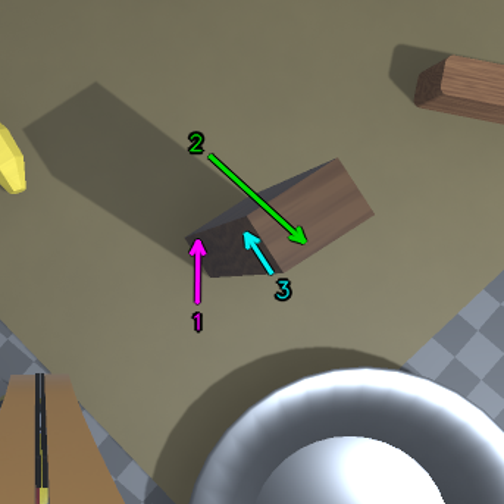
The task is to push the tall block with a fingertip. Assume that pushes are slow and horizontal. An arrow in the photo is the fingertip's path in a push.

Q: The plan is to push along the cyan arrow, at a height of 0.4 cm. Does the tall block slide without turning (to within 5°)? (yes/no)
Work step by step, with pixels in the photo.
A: The push goes from (271, 272) to (246, 234).
In the photo, it goes mostly up.
The center of mass is at (262, 228). Projected to the push's height, it's at (231, 236).
The push's line passes right of the center of mass.
Pushing up, right of the center of mass, turns it counterclockwise.
Answer: no
